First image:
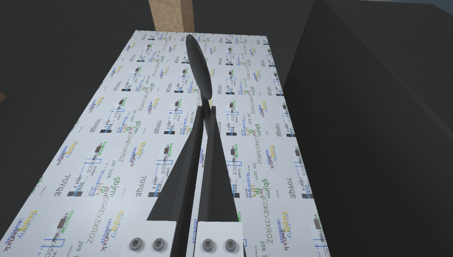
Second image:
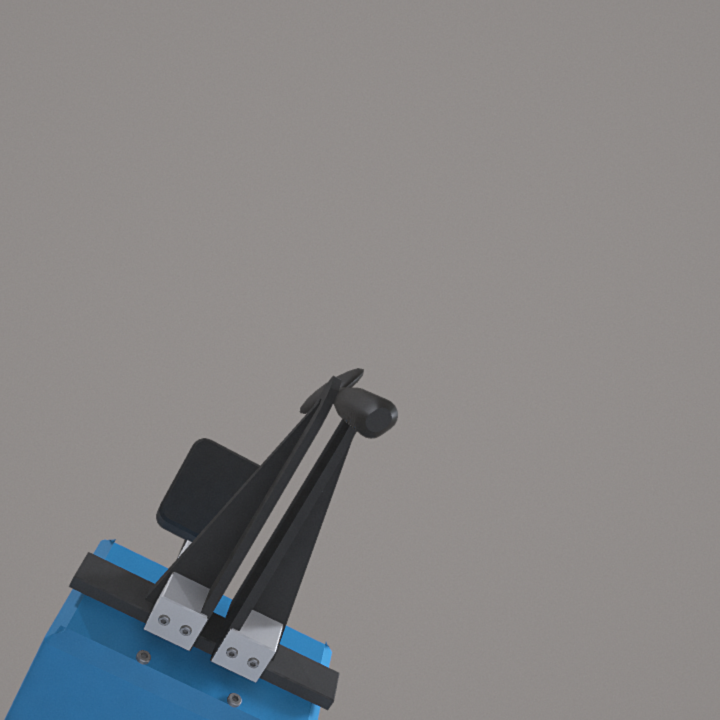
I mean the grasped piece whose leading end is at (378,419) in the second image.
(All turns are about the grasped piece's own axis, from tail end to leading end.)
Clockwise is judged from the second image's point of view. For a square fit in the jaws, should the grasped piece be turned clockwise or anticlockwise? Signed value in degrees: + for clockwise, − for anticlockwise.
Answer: -28
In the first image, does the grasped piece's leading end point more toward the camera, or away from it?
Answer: Away
